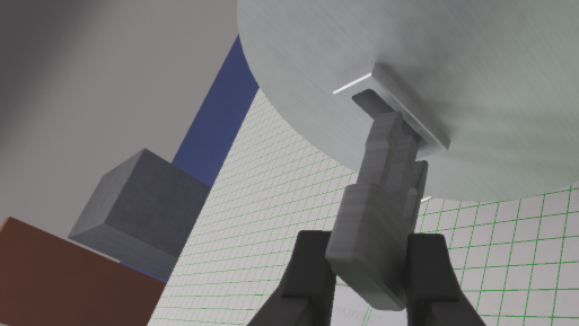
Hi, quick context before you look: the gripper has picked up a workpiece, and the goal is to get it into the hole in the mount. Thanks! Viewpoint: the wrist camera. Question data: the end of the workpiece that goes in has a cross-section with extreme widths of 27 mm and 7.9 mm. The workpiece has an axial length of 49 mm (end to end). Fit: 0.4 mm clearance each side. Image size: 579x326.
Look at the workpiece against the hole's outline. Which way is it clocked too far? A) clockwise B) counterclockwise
A
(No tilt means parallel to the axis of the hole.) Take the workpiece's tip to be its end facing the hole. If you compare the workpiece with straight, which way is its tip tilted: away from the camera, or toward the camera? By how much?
Away from the camera, 4 degrees
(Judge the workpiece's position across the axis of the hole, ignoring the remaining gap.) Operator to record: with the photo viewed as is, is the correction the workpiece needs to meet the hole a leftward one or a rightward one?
Leftward
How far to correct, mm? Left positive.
5 mm
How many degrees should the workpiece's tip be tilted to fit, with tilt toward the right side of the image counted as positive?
3°
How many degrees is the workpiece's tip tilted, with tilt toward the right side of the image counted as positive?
-3°
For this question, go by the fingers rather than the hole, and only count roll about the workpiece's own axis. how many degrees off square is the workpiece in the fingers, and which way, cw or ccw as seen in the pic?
26° ccw
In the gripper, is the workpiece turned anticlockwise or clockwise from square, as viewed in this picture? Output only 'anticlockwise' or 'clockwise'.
anticlockwise
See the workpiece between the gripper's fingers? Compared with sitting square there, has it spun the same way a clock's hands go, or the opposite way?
It has spun the opposite way to a clock's hands, by 26°.
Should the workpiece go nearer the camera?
Yes
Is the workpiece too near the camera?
No
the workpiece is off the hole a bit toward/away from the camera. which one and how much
away, 4 mm
